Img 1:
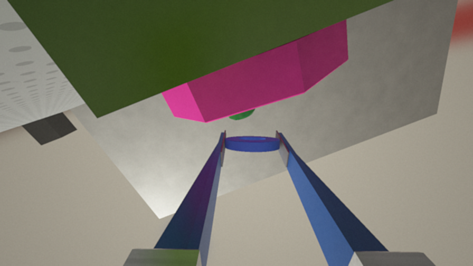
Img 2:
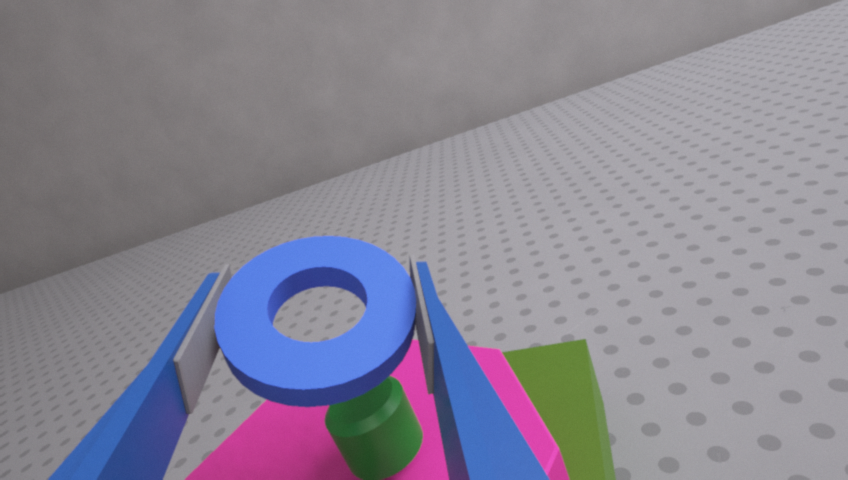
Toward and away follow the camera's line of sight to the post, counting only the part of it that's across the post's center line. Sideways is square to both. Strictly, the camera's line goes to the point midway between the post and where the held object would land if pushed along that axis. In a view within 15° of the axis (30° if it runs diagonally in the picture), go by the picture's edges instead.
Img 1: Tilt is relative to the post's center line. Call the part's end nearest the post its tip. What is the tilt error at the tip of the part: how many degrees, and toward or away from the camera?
21° away from the camera
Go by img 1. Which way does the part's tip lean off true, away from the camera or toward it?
Away
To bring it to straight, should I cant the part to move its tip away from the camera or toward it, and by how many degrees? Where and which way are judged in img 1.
Tip toward the camera, 21°
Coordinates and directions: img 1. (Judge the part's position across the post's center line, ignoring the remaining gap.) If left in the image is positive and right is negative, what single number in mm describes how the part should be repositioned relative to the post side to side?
+1 mm
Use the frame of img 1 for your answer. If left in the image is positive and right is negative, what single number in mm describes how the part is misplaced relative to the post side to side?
-1 mm
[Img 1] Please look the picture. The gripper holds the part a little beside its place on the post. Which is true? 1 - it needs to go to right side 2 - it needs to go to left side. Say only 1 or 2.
2
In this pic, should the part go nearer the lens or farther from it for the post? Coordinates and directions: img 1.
Nearer
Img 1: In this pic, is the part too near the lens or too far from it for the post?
Too far
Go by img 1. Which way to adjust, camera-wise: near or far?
Near.
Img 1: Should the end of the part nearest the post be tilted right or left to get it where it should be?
left
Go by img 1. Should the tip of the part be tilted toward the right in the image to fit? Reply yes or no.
no
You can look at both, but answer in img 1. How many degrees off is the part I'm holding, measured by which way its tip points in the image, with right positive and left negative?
20°
